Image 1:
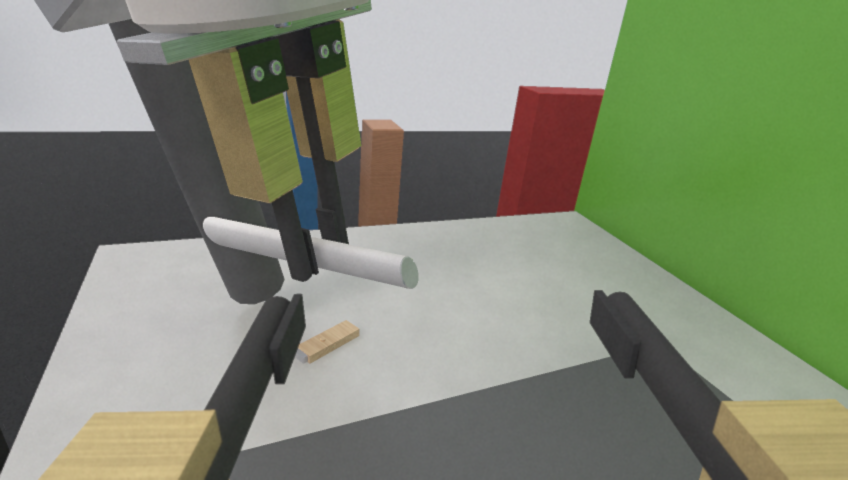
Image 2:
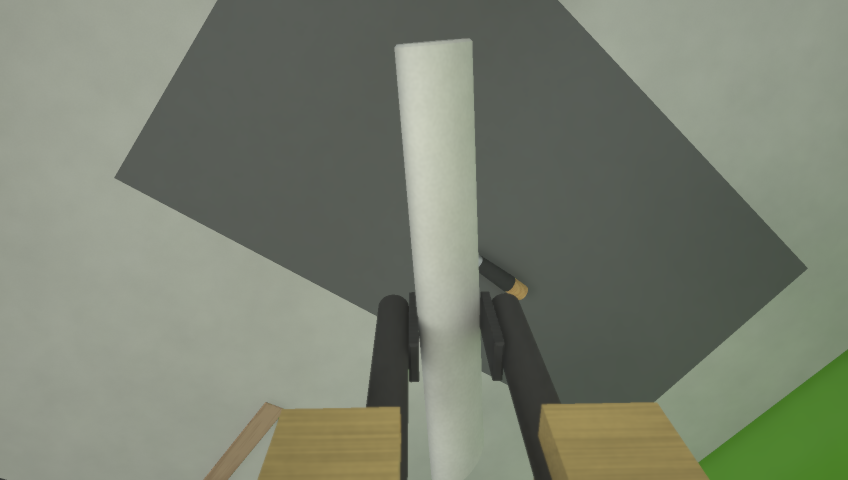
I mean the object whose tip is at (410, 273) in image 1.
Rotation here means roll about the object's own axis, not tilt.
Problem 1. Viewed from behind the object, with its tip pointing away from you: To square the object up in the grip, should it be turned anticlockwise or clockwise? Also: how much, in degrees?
anticlockwise, 32 degrees
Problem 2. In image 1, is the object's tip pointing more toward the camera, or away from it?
toward
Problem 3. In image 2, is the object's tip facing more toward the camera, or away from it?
away
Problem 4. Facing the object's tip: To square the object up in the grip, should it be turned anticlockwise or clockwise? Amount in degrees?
clockwise, 32 degrees
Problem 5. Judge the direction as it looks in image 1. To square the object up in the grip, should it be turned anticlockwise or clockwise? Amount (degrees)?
clockwise, 32 degrees
